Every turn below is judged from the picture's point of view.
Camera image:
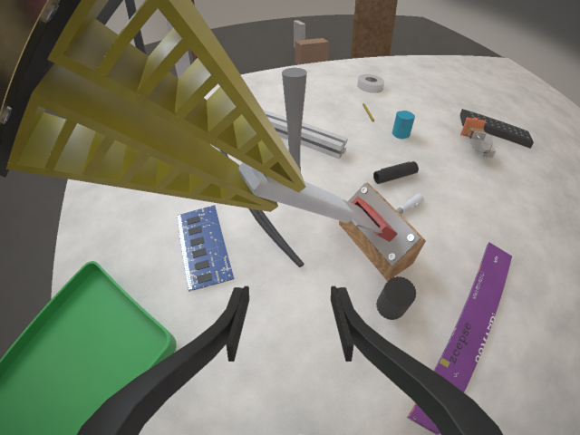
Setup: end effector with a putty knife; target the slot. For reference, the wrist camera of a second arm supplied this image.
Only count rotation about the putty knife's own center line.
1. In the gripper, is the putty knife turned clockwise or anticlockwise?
anticlockwise
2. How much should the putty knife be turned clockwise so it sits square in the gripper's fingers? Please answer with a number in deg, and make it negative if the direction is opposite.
14
